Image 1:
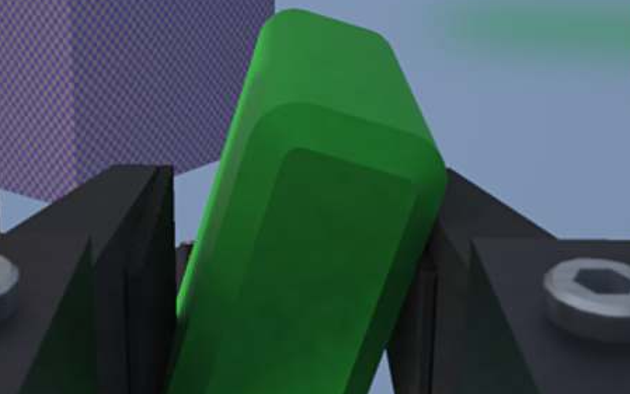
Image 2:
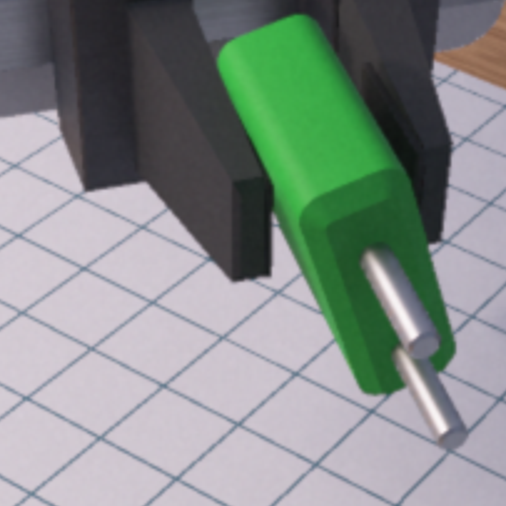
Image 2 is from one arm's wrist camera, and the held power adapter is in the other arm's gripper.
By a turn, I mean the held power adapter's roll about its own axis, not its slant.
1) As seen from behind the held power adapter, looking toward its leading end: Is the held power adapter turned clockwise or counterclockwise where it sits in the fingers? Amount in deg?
Clockwise, 16.8 degrees

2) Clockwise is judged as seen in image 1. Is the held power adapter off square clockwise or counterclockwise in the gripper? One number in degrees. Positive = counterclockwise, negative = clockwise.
-16.8

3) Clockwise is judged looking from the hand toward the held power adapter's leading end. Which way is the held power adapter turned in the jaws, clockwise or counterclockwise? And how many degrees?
Clockwise, 16.8 degrees

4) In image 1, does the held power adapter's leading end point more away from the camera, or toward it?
Away

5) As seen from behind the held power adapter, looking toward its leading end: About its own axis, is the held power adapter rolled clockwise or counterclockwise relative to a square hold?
Clockwise
